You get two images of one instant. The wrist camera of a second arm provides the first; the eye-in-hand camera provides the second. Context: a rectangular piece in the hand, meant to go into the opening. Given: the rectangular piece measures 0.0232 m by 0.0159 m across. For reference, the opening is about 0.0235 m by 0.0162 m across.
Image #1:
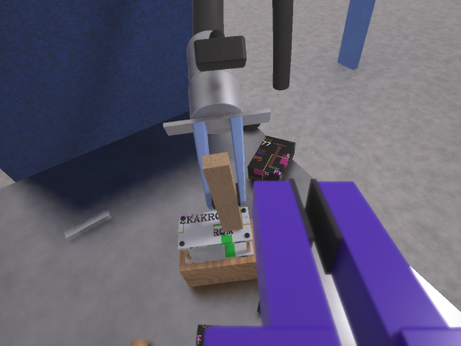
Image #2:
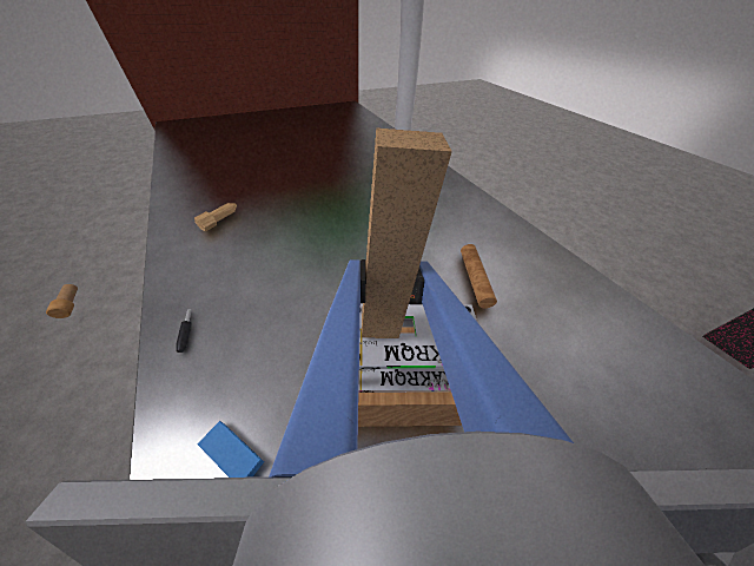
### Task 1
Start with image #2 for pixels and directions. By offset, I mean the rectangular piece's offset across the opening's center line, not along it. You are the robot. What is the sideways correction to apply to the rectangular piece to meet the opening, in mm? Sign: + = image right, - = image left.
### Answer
+11.1 mm
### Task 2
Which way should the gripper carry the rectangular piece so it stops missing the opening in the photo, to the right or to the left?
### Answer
It should carry it to the right.
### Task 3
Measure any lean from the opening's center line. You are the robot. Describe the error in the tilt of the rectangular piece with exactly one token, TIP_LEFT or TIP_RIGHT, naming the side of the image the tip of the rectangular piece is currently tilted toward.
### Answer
TIP_LEFT
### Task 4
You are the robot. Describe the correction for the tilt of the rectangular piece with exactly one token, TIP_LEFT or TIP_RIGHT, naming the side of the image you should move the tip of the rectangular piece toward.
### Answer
TIP_RIGHT
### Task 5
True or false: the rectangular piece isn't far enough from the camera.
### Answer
True
